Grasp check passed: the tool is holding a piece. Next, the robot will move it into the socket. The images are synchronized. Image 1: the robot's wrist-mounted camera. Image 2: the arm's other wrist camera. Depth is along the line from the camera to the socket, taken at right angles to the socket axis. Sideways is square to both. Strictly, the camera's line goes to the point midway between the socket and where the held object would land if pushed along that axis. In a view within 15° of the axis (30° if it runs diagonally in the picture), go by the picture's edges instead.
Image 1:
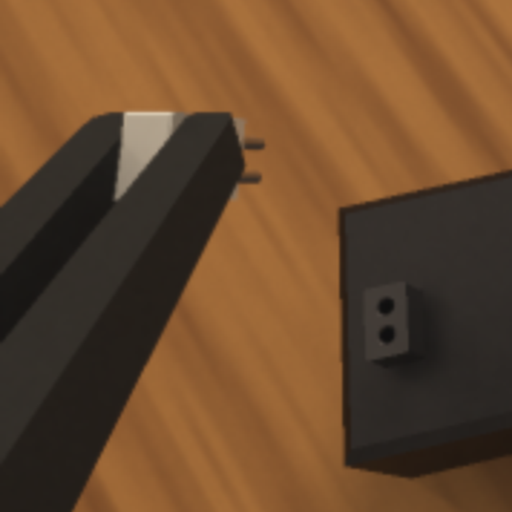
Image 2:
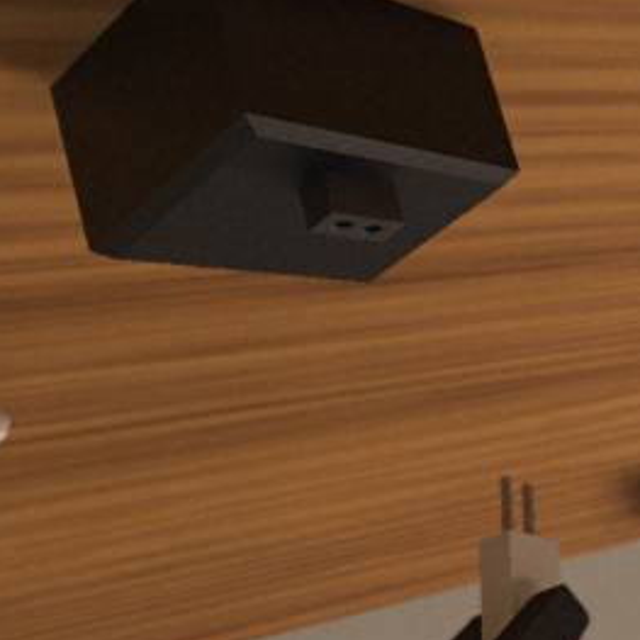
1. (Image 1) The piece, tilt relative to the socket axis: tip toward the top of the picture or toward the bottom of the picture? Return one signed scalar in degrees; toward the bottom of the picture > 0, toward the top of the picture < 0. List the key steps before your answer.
Tip at [257, 160]
20 mm back along its center line: [156, 156]
If it were straight, that would be at [157, 103]
The difference has a component of 48.5 px toward the bottom of the picture
At about 11.72 px/mm, that's 48.5 / 11.72 = 4.1 mm
Its tail end leans asin(4.1 / 20) = 12° that way, so its tip points toward the top of the picture
=> -12

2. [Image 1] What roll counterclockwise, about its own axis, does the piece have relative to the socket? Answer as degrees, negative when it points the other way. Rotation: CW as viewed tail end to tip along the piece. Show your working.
Across its tip, its midline runs from [254, 183] to [259, 138]
Matched to the socket, that would run from [259, 183] to [254, 138]
So it's rolled about 13° clockwise
=> -13

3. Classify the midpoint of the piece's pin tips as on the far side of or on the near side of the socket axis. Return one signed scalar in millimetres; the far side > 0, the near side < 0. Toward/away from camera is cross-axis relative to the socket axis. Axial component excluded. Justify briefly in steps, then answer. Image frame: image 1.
Image 1: tip at [257, 160], socket at [385, 320]
Image 2: tip at [516, 481], socket at [358, 227]
Let g be the gap along the axis, d the offset away from image 1's camera, and s the offset downward in image 1
s ≈ -8.9 mm
In image 1 it looks 19.9 mm out along the axis: 0.41 g + 0.91 d + 0.05 s = 19.9
In image 2 it looks 33.7 mm out along the axis: 0.9 g - 0.14 d - 0.42 s = 33.7
Solving: g = 34.4 mm, d = 6.9 mm
=> 6.9

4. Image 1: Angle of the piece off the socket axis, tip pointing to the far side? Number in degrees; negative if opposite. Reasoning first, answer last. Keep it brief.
Tip at [257, 160]
20 mm back along its center line: [156, 156]
If it were straight, that would be at [157, 103]
The difference has a component of 26.5 px to the near side
At about 9.39 px/mm, that's 26.5 / 9.39 = 2.8 mm
Its tail end leans asin(2.8 / 20) = 8° that way, so its tip points to the far side
=> 8

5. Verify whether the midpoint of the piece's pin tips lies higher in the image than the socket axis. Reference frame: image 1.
yes

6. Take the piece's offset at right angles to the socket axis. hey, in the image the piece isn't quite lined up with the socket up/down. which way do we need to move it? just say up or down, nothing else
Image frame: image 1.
down
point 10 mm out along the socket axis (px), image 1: [353, 306]
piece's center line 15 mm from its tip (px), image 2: [522, 593]
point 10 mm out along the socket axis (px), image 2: [379, 301]
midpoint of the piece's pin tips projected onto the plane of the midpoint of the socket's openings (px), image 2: [446, 239]
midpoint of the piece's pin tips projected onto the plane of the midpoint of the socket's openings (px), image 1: [382, 233]

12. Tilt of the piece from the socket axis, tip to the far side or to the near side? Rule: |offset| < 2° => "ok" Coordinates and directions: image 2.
far side
